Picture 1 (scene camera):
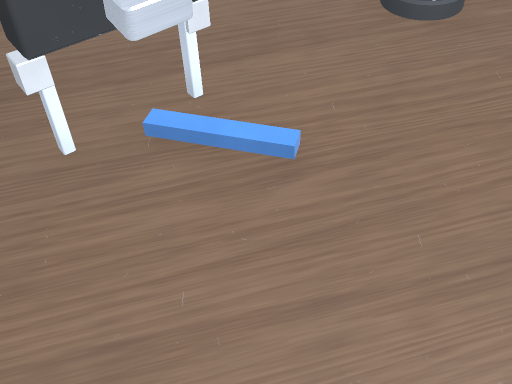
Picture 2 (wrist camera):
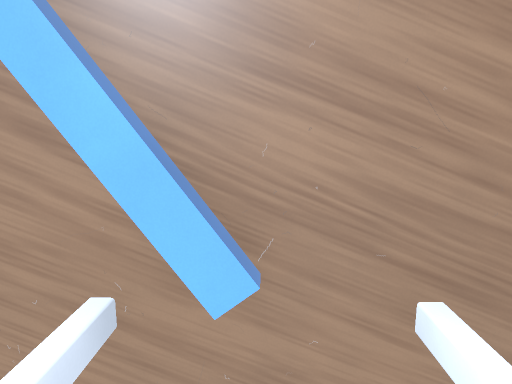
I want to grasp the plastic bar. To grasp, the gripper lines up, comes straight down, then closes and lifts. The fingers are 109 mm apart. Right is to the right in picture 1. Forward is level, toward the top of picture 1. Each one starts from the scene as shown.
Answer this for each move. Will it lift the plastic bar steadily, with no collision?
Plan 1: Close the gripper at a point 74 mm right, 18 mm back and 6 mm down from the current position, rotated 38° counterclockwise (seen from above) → Yes.
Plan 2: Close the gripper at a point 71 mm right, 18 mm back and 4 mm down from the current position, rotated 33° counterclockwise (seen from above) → Yes.
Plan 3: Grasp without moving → No.
